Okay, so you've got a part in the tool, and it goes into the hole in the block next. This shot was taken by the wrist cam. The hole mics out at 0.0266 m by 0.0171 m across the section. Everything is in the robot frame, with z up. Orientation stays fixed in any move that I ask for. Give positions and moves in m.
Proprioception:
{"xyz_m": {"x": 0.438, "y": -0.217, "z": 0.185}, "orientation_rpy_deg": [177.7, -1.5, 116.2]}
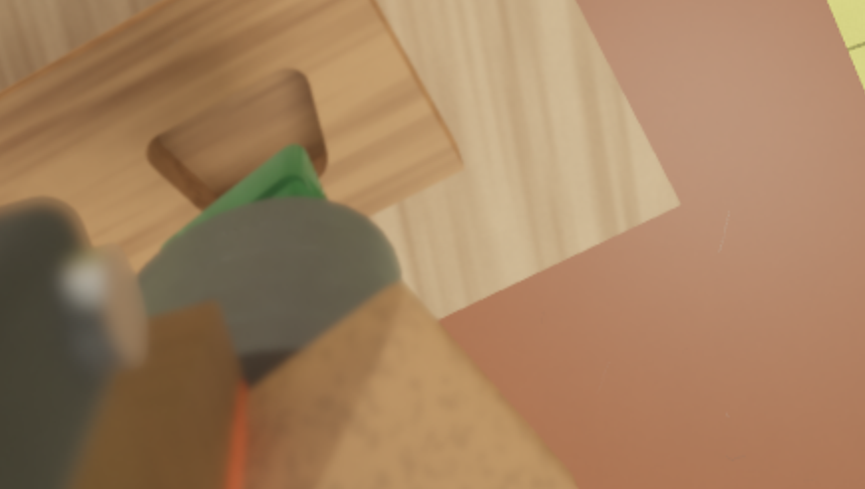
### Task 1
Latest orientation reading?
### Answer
[177.7, -1.5, 116.2]
